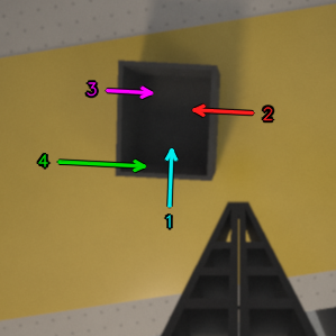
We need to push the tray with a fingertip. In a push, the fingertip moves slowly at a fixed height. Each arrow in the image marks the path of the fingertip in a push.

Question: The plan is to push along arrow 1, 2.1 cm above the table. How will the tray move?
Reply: It slides along with almost no turn.

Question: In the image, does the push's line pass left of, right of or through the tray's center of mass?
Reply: Through it

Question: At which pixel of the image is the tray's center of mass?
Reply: [173, 121]

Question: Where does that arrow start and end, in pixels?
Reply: From [169, 205] to [171, 150]
